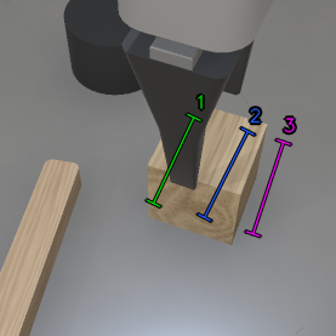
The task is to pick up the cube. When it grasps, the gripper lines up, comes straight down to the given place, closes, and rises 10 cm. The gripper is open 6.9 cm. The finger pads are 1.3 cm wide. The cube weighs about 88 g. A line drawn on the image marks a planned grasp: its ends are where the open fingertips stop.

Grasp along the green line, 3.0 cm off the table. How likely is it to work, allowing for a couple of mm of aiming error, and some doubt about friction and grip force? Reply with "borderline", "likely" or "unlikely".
likely
